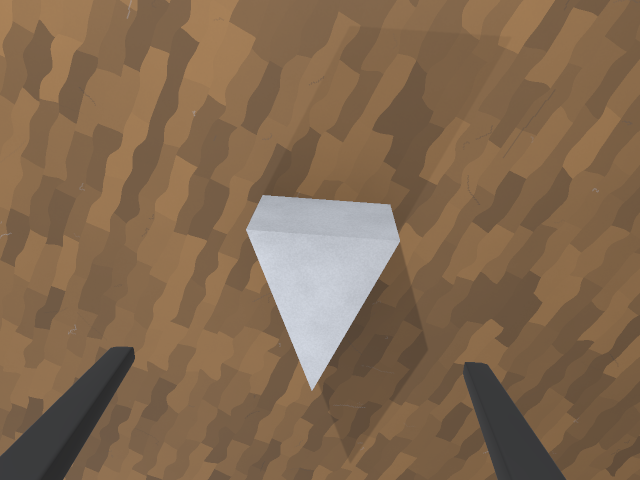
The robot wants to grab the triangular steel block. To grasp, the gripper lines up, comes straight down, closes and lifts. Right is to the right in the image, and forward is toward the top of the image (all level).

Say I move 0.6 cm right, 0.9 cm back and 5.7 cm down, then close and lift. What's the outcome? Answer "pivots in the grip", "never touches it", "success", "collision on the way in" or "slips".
never touches it

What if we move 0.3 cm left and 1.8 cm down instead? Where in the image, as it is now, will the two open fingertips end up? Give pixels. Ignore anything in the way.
(146, 320) and (441, 332)

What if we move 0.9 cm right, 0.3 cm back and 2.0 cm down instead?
(183, 325) and (475, 338)
